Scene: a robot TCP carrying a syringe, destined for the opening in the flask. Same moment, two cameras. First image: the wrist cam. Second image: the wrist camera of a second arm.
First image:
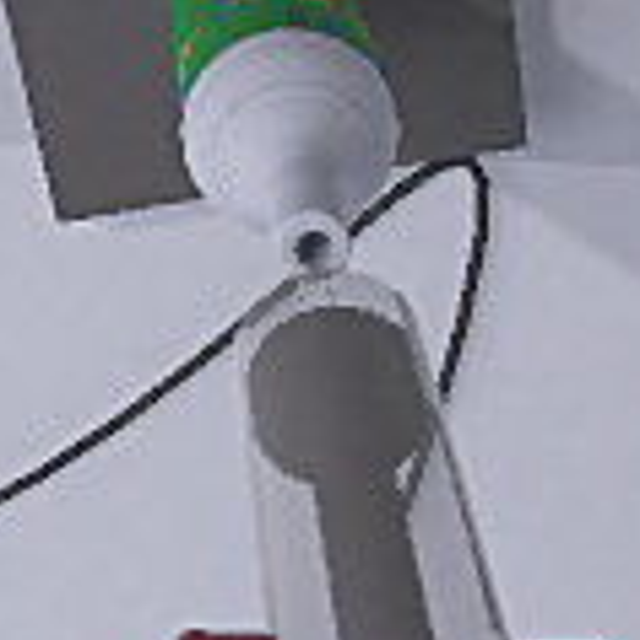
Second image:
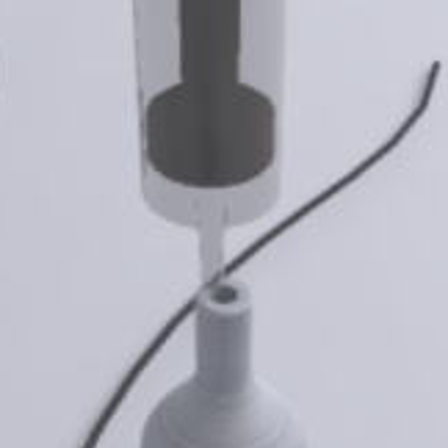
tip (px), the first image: (312, 280)
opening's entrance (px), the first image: (314, 249)
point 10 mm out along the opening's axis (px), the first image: (322, 291)
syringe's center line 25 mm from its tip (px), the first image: (337, 394)
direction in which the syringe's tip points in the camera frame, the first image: [0.03, -0.57, 0.82]
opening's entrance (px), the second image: (224, 294)
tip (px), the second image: (212, 278)
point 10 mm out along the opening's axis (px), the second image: (224, 240)
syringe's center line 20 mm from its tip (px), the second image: (210, 166)
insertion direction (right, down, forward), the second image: [0.00, 0.71, 0.70]
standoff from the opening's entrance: 0.6 mm
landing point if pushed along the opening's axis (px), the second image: (212, 281)
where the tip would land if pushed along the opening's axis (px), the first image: (312, 277)
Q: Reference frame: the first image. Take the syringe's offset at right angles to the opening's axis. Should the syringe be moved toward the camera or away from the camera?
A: toward the camera
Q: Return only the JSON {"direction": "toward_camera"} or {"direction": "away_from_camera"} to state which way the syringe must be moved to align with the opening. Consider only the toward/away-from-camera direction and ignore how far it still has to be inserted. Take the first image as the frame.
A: {"direction": "toward_camera"}
